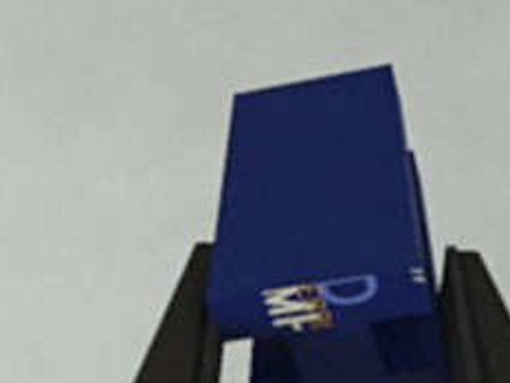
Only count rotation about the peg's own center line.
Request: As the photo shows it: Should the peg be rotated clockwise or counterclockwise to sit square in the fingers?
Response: Clockwise

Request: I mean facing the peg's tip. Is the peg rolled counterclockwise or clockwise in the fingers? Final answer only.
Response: Clockwise

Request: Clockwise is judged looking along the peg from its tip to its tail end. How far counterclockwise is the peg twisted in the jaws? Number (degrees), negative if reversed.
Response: -15

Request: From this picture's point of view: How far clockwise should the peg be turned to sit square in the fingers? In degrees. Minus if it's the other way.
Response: 15
